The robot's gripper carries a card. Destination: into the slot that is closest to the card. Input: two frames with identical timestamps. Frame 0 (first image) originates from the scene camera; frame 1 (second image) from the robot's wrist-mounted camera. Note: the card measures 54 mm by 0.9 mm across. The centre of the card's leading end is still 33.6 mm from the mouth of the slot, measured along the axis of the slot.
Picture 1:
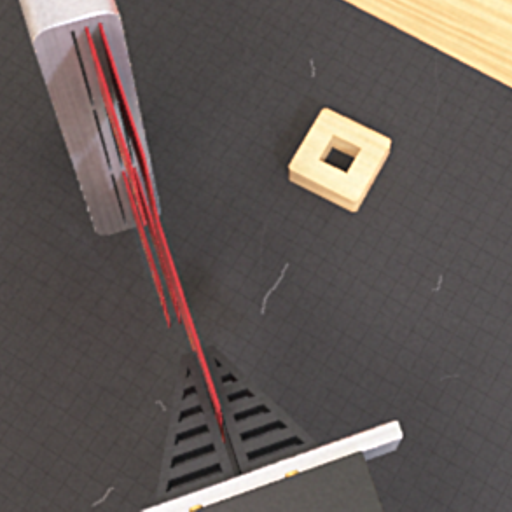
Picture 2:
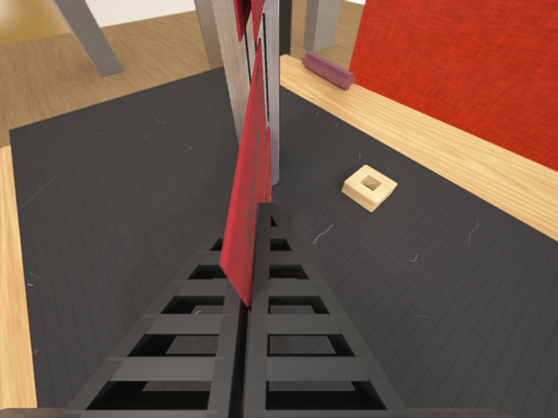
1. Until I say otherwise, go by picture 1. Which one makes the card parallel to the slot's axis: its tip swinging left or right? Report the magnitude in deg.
0°
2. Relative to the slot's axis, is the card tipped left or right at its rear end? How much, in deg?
0°
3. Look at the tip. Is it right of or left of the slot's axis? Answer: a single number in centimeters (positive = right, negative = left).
0.0
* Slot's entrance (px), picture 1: [126, 134]
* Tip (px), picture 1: [151, 210]
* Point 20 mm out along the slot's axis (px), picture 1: [141, 179]
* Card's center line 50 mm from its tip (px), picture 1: [191, 331]
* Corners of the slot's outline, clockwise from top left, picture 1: [117, 104], [120, 103], [134, 162], [131, 163]
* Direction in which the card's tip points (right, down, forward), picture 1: [-0.33, -0.84, 0.42]
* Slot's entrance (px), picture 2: [266, 77]
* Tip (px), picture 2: [264, 109]
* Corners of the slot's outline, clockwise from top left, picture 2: [262, 15], [265, 15], [269, 120], [267, 120]
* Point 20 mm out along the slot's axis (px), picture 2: [265, 95]
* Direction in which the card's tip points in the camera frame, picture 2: [0.00, -0.81, 0.58]
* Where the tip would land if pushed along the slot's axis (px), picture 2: [266, 77]
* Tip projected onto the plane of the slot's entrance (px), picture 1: [126, 134]
